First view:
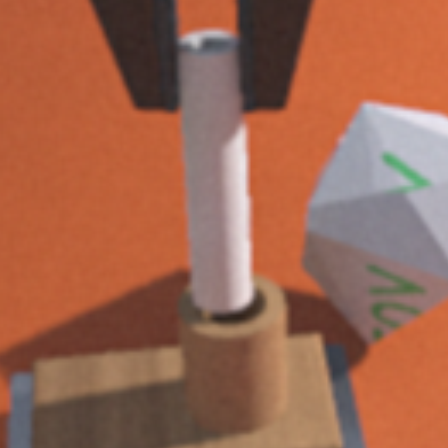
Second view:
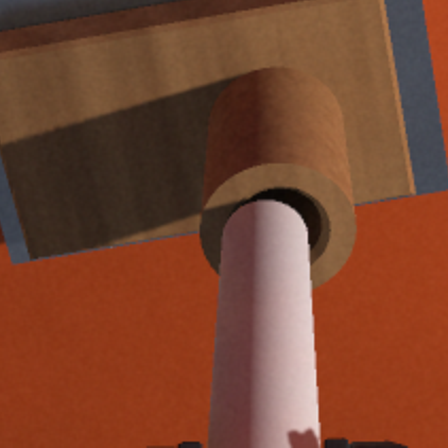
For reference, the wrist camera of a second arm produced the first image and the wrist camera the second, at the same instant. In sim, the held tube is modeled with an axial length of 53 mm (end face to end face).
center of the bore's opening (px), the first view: (231, 303)
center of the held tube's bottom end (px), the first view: (221, 296)
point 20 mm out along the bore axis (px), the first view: (226, 219)
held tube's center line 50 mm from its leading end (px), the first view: (209, 60)
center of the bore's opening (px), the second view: (278, 231)
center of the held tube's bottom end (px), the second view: (265, 239)
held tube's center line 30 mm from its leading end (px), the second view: (264, 400)
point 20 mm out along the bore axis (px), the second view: (280, 340)
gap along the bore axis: 1.7 mm
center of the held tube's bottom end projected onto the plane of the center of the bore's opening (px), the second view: (265, 231)
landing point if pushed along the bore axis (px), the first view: (222, 303)
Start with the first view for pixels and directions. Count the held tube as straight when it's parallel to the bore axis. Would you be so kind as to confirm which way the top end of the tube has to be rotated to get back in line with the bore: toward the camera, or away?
Toward
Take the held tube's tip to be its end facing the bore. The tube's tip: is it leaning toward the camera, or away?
toward
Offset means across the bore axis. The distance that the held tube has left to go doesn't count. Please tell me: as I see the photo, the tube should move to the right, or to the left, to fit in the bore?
To the right
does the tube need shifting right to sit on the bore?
yes
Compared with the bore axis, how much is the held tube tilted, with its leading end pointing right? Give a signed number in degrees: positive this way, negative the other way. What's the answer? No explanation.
0
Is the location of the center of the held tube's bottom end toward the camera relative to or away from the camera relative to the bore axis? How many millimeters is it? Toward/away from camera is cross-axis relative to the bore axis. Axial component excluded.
away, 0.3 mm
